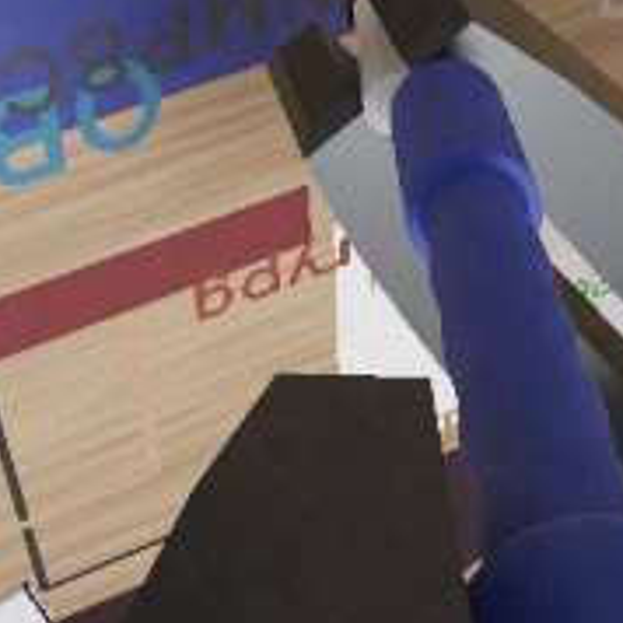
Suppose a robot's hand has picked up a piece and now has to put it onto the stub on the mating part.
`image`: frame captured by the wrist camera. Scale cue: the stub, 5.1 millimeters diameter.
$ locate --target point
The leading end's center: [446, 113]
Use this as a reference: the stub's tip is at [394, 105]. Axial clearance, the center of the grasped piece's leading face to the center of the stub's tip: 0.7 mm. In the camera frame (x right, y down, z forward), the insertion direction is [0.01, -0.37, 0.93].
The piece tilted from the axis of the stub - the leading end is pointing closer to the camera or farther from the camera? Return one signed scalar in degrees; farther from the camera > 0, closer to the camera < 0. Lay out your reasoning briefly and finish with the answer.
Leading end at [446, 113]
50 mm back along its center line: [525, 401]
If it were straight, that would be at [519, 374]
The difference has a component of 27.9 px farther from the camera
At about 17.69 px/mm, that's 27.9 / 17.69 = 1.6 mm
Its tail end leans asin(1.6 / 50) = 2° that way, so its leading end points closer to the camera
So: -2

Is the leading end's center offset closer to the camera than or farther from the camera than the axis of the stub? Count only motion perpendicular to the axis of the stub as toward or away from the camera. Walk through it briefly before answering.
Leading end at [446, 113], stub at [394, 105]
Gap along the axis ≈ 0.7 mm
Pushed straight on, it lands at [445, 111]
Its miss has a component of 17.4 px farther from the camera
Scale that way ≈ 11.97 px/mm
Offset = 17.4 / 11.97 = 1.5 mm
So: farther
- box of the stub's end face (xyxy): [363, 74, 426, 135]
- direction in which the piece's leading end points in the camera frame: [0.00, -0.40, 0.92]
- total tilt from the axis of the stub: 2 degrees
